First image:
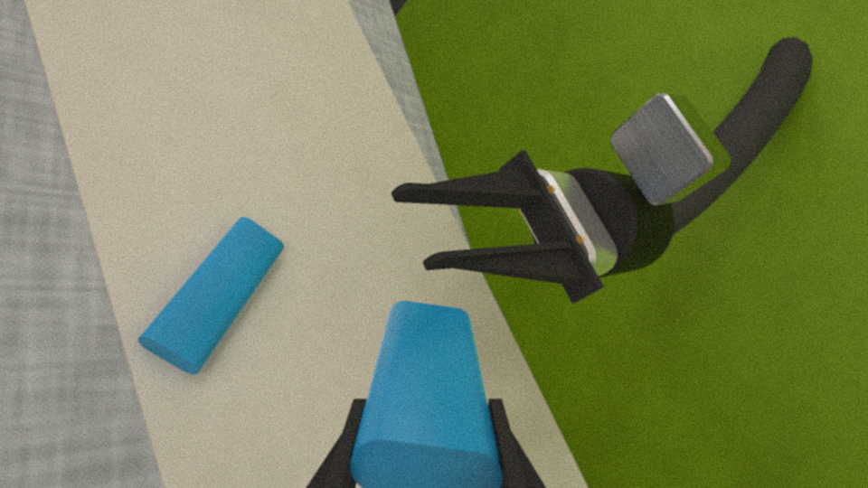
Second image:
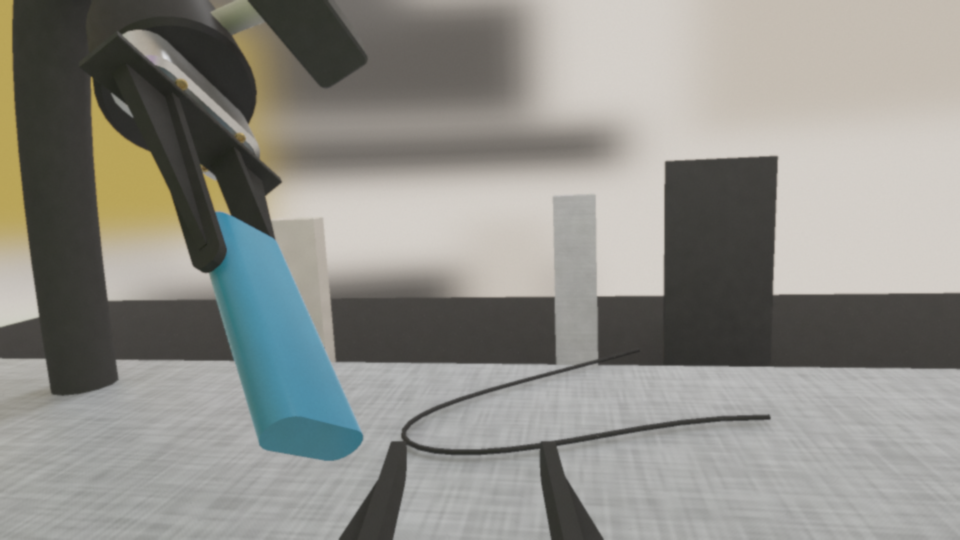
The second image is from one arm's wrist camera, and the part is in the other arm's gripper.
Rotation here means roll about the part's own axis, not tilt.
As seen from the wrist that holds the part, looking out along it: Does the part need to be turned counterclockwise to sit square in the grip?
Yes
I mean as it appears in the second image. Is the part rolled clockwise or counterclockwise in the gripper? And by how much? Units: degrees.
9° counterclockwise
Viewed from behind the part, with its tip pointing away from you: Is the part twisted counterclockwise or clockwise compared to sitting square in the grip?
Clockwise
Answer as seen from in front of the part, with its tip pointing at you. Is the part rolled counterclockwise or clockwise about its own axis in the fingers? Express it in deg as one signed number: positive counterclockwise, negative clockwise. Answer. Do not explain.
9
